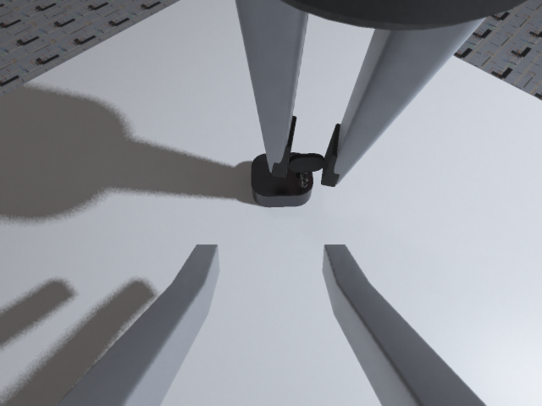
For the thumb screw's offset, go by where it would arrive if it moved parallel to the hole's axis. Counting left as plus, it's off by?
-3 mm
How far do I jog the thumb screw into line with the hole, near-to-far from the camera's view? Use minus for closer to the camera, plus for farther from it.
+7 mm
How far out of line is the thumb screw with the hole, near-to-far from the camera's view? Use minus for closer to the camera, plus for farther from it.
-7 mm
